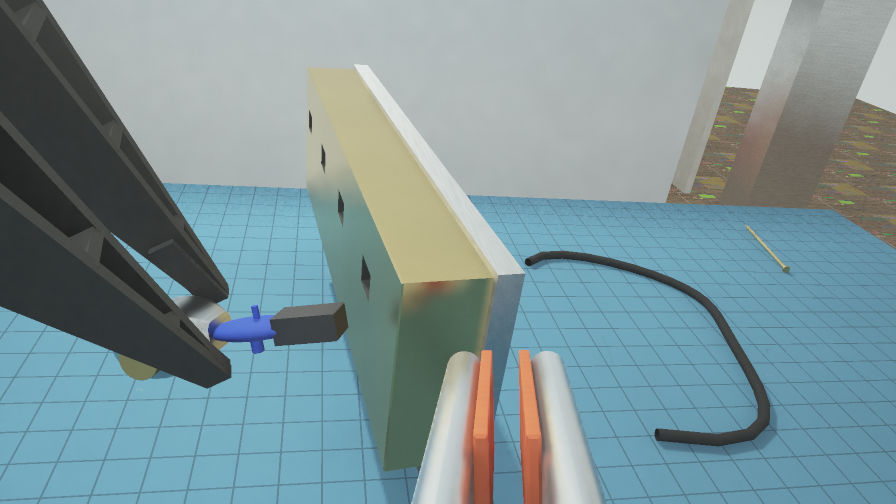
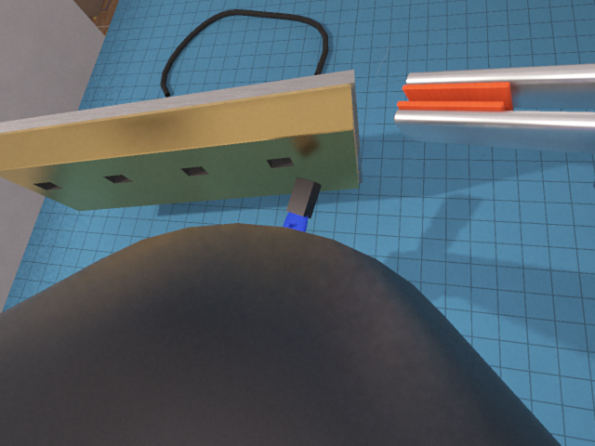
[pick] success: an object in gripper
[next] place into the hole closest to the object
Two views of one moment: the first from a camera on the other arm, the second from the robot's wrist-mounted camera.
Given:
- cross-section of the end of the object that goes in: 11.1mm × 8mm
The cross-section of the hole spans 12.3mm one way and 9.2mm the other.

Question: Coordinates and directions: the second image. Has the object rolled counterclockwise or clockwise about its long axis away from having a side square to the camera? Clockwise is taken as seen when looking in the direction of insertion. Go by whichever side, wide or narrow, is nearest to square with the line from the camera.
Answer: Counterclockwise

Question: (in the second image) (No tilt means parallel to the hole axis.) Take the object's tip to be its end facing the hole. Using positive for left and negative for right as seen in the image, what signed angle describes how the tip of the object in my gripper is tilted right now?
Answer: -17.1°

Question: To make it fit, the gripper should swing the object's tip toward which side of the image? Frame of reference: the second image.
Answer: Left

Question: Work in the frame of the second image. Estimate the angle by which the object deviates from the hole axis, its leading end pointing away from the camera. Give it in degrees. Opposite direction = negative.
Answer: -21.4

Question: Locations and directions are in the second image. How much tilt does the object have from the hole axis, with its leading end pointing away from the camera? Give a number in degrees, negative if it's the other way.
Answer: -21.4

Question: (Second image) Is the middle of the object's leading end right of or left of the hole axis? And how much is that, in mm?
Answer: 15 mm right

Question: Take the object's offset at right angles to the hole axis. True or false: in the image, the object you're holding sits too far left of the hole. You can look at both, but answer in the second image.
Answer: False

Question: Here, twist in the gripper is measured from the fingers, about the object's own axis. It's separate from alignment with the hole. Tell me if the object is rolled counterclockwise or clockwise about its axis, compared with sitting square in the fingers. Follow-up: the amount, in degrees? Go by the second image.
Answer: 33.7° counterclockwise

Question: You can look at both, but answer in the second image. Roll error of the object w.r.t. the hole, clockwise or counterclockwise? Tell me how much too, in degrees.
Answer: 18.3° counterclockwise

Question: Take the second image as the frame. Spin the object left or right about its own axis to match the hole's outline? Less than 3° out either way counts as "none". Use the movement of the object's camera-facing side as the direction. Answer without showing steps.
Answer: Right

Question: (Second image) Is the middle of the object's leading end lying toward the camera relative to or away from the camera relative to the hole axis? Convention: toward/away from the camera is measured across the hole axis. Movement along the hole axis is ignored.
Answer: Away

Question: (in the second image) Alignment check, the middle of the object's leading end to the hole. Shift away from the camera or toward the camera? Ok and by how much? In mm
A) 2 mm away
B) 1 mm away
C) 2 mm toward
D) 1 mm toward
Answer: C
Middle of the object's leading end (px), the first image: [341, 321]
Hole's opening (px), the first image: [365, 277]
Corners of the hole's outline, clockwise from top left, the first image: [362, 254], [370, 275], [368, 301], [361, 279]
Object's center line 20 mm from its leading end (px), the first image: [275, 326]
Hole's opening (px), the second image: [280, 163]
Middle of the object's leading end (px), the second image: [309, 180]
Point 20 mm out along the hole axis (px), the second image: [279, 198]
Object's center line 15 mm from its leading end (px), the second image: [300, 208]
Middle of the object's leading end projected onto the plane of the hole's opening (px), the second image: [309, 164]
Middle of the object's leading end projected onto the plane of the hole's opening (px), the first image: [374, 318]

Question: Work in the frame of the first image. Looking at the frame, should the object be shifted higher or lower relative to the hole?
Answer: Higher

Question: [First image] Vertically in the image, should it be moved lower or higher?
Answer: Higher
